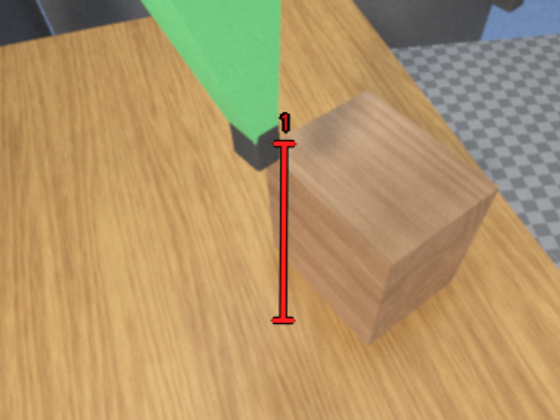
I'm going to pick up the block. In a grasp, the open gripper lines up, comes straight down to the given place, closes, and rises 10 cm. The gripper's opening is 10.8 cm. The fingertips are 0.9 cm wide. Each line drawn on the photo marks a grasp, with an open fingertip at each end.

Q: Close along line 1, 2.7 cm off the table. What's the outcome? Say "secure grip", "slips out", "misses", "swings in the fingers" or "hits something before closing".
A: slips out
